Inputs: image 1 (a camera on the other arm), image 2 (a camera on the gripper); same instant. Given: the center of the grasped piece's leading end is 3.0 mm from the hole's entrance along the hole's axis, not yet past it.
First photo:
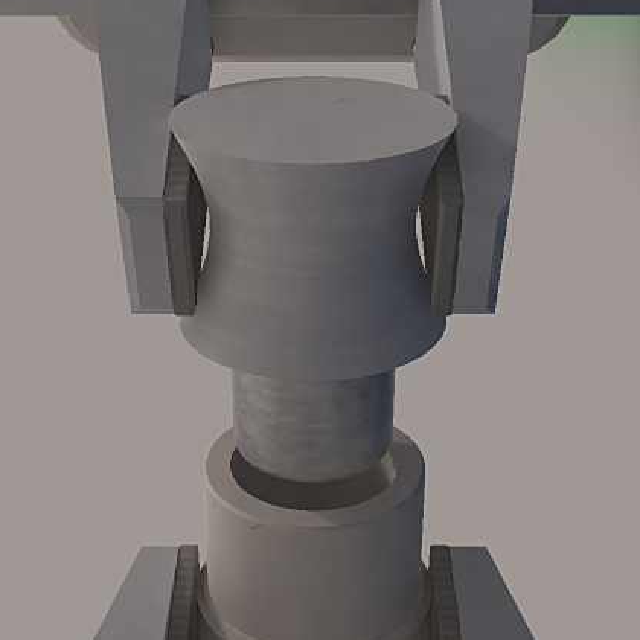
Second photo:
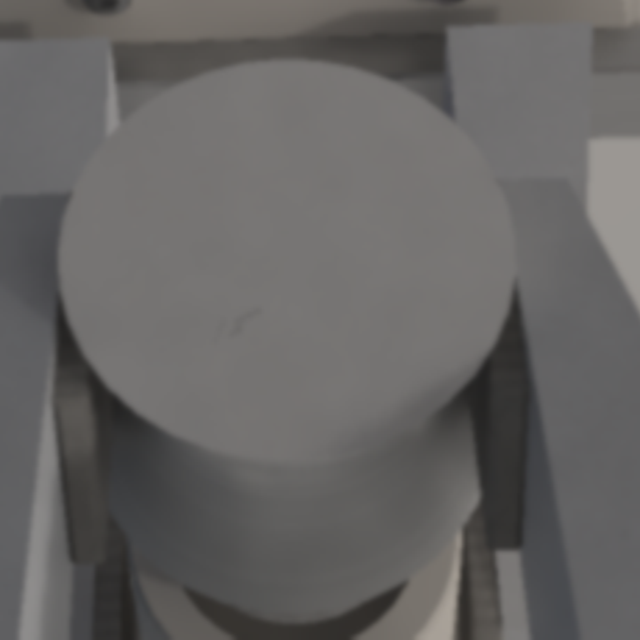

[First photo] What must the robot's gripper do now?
It's lined up and straight, so slide it straight in.
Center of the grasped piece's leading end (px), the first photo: (313, 439)
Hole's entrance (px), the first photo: (314, 461)
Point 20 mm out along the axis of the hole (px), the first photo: (314, 305)
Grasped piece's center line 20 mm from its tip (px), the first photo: (313, 280)
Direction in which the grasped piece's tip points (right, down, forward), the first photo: [0.00, 0.89, 0.46]
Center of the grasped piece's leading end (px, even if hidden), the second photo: (294, 509)
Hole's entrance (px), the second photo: (293, 526)
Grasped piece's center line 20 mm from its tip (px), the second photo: (290, 383)
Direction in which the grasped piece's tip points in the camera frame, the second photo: [0.02, 0.67, 0.74]
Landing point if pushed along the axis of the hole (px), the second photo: (294, 526)
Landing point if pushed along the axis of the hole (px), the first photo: (313, 461)
